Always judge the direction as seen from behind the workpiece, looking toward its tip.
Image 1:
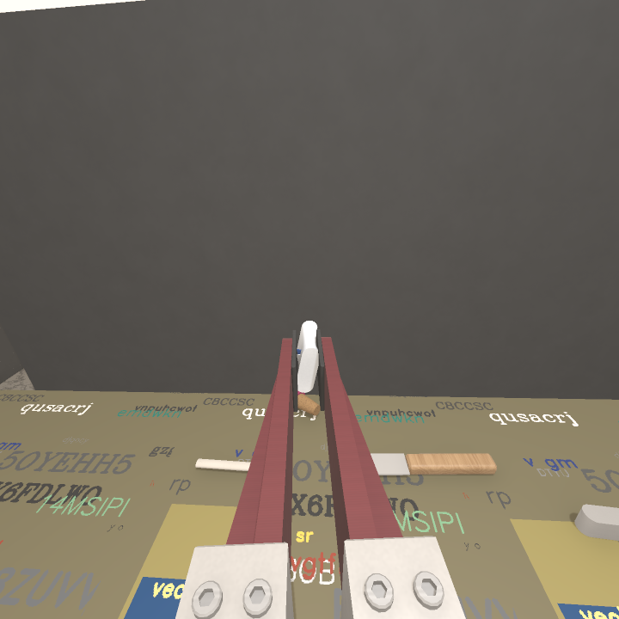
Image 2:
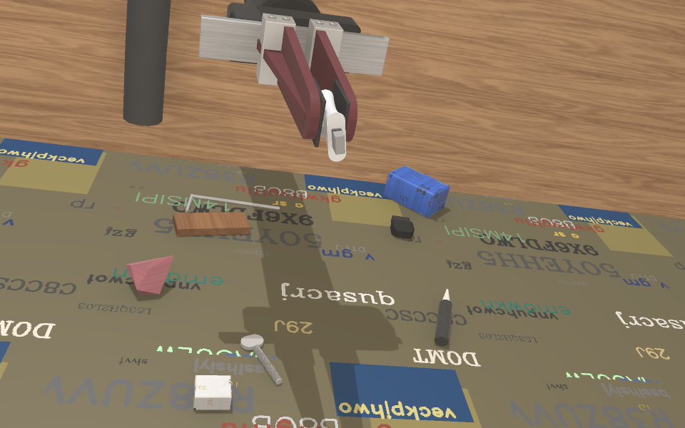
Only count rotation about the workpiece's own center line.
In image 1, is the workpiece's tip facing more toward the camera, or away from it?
Away
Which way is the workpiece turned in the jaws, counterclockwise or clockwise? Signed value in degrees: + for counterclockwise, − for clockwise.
-12
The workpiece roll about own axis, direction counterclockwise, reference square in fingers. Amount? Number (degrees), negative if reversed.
-12
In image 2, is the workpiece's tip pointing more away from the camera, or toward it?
Toward
